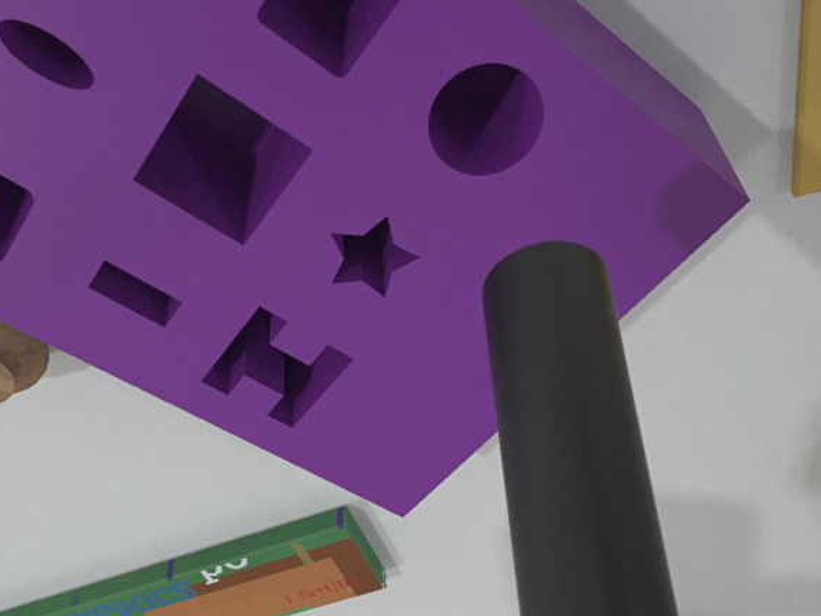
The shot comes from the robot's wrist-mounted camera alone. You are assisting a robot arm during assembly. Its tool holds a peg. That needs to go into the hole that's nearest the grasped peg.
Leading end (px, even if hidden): [543, 278]
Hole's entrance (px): [485, 121]
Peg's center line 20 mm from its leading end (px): [569, 443]
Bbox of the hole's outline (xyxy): [428, 62, 543, 175]
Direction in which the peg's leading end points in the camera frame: [-0.02, -0.87, 0.50]
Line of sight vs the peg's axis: 47 degrees
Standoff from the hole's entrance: 3.91 cm
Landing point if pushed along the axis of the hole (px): [494, 96]

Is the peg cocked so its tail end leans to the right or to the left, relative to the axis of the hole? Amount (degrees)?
4 degrees left

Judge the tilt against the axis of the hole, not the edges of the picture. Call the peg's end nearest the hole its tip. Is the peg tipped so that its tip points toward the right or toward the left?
Its tip points toward the right.

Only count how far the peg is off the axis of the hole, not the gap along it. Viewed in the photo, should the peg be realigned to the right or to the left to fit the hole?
Left

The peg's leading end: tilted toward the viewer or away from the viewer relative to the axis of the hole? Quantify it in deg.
11 degrees toward

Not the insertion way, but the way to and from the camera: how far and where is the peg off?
2.7 mm too close to the camera
